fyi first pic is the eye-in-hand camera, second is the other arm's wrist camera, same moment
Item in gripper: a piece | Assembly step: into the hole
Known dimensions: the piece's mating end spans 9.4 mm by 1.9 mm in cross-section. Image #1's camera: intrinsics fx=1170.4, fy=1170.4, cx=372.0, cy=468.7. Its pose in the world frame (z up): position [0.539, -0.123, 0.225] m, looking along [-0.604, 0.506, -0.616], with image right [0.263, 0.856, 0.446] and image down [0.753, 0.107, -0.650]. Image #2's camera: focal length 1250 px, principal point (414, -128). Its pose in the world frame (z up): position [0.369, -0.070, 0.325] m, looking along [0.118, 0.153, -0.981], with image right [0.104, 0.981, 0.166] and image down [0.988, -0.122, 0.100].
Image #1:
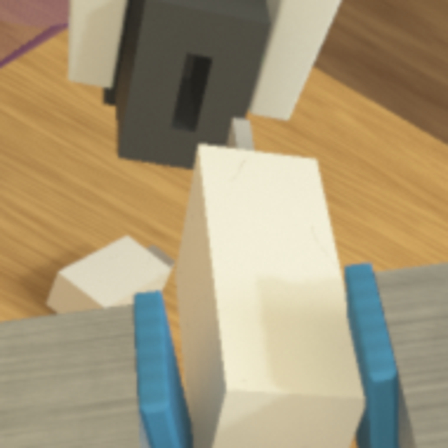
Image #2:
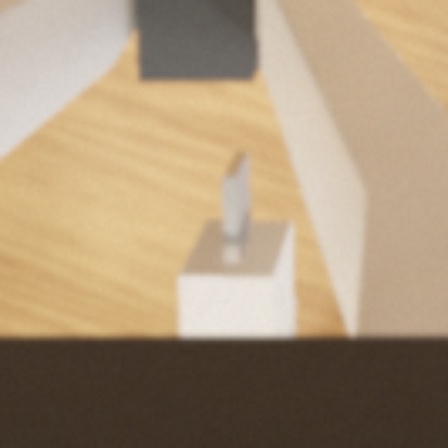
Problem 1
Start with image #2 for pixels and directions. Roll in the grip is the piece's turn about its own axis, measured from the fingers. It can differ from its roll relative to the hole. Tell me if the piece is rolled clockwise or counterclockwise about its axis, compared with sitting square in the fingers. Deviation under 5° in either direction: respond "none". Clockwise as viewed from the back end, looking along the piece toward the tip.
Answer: clockwise

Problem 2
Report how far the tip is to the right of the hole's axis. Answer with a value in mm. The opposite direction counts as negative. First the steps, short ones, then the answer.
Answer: Tip at (235, 163), hole at (210, 55)
Gap along the axis ≈ 14.4 mm
Pushed straight in, it lands at (233, 61)
Its miss has a component of 23.3 px right
Scale that way ≈ 7.51 px/mm
Offset = 23.3 / 7.51 = 3.1 mm
Answer: 3.1

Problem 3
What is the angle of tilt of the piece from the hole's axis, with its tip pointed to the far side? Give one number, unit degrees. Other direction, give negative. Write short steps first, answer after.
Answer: Tip at (235, 163)
20 mm back along its center line: (239, 301)
If it were straight, that would be at (239, 301)
The difference has a component of 0.3 px to the near side
At about 3.54 px/mm, that's 0.3 / 3.54 = 0.1 mm
Its back end leans asin(0.1 / 20) = 0° that way
Answer: 0

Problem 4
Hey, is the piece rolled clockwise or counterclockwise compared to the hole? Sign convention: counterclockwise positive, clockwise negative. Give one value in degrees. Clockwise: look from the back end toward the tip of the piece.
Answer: 3

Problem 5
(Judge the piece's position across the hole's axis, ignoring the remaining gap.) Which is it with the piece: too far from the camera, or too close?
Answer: Too close to the camera, 3.1 mm.

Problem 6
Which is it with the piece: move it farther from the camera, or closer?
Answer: Move it farther from the camera, 3.1 mm.

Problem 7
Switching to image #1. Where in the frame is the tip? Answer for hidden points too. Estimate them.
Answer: (233, 152)

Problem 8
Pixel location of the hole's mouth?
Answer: (191, 93)

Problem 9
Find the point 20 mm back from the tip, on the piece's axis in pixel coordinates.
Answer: (250, 267)

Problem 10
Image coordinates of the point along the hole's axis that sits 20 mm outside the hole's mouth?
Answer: (201, 195)

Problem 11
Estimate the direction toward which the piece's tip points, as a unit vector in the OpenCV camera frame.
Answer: [-0.16, -0.77, 0.62]

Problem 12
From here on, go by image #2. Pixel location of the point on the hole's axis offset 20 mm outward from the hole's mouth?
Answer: (213, 195)

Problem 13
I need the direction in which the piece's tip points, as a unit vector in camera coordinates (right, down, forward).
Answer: [0.00, -0.99, -0.15]

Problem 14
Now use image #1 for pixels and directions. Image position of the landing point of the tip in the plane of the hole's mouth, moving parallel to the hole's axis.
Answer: (224, 81)
